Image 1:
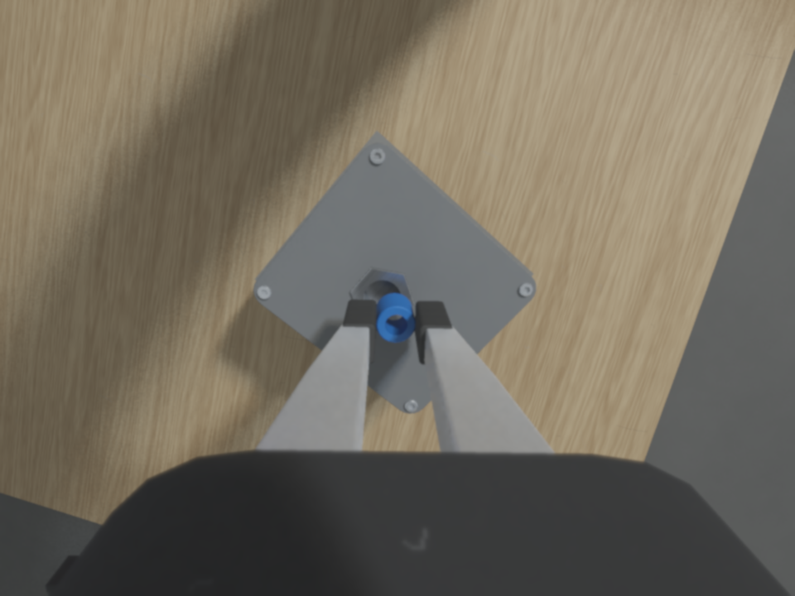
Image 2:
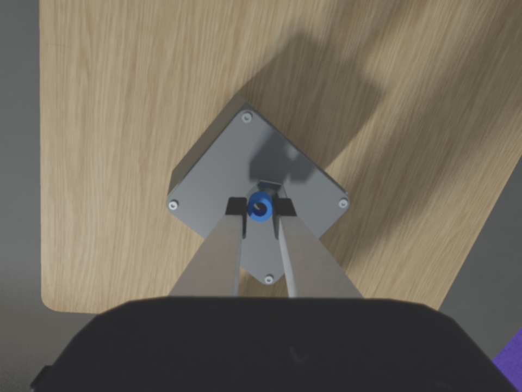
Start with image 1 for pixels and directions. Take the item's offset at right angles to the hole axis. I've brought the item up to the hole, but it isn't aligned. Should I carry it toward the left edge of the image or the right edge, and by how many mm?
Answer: The left edge, 5 mm
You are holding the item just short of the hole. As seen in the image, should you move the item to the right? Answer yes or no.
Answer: No
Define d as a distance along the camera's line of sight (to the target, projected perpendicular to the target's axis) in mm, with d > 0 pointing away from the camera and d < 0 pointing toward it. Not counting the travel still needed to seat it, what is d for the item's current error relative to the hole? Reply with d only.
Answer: 2
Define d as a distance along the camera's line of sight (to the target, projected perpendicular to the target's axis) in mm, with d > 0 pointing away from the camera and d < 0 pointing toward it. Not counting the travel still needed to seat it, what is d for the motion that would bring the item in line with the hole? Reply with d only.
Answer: -2
